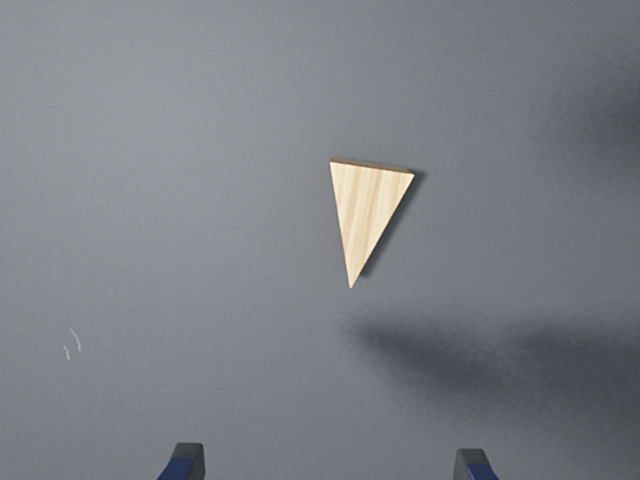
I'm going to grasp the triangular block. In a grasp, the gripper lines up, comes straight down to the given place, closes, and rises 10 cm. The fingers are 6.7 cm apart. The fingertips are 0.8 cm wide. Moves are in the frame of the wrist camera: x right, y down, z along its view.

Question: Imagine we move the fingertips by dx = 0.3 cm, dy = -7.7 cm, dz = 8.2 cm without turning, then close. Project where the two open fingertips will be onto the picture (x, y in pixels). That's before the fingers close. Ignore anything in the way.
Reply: (258, 201) and (404, 203)

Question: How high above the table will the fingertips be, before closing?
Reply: 0.4 cm

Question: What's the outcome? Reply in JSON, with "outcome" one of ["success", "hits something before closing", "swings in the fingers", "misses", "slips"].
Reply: {"outcome": "success"}

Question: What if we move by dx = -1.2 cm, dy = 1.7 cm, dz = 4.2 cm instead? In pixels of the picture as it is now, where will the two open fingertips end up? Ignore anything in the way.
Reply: (203, 445) and (385, 449)

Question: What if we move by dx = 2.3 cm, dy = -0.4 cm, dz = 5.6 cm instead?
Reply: (300, 377) and (468, 381)

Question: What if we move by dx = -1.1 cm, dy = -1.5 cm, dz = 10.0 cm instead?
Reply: (235, 328) and (368, 330)

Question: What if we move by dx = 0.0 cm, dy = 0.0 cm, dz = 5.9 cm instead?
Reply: (243, 384) and (408, 388)

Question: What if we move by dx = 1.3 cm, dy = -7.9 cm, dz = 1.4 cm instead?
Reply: (259, 173) and (481, 177)

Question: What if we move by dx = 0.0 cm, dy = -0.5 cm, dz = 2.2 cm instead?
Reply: (223, 409) and (432, 413)

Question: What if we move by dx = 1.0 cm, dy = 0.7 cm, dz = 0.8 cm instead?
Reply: (245, 467) and (477, 472)
